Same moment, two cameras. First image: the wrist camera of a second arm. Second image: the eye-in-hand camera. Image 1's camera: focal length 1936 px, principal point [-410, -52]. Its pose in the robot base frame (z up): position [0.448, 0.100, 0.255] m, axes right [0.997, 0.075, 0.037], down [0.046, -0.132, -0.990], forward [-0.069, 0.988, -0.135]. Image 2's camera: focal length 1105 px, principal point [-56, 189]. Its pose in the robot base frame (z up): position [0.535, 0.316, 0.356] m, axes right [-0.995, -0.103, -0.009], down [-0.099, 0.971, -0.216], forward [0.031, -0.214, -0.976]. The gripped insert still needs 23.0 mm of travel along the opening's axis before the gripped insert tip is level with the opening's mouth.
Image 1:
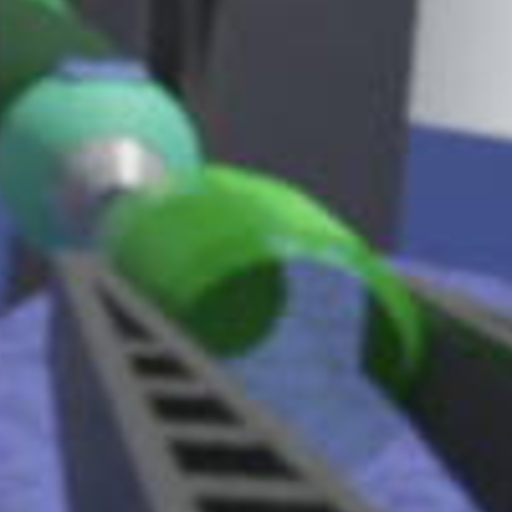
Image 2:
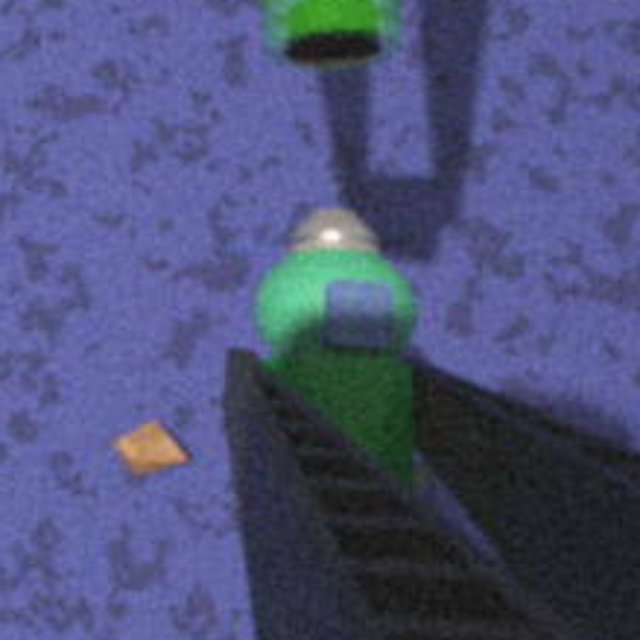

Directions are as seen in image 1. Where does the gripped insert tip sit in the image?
[121, 211]
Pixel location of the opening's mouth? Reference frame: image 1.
[191, 268]
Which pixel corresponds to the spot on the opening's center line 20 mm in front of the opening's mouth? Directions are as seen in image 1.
[132, 202]
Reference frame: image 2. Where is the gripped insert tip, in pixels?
[333, 215]
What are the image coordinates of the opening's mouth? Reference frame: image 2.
[332, 51]
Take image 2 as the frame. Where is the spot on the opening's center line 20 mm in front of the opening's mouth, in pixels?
[335, 191]
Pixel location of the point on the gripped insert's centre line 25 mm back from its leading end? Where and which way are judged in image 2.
[335, 400]
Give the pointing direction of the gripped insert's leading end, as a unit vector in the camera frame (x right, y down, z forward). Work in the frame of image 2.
[0.09, -0.96, 0.27]
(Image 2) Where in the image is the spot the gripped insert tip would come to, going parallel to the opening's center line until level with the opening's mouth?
[329, 55]
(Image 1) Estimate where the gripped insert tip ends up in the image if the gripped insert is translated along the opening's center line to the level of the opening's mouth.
[187, 288]
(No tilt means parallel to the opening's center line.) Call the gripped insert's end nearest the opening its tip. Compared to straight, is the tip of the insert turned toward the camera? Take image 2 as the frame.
No
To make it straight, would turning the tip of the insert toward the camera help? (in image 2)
Yes
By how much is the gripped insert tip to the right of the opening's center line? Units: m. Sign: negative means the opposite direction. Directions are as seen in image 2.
-0.0004
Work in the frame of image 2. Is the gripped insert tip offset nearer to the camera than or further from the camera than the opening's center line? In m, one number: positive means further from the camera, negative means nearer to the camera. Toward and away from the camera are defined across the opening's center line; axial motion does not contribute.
0.0017
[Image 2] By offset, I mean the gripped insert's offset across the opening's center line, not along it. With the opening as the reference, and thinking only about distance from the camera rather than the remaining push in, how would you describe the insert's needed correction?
Closer to the camera
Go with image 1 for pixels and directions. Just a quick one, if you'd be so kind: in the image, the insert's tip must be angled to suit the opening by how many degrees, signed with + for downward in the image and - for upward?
-2.6°
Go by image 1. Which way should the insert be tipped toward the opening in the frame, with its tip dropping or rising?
rising
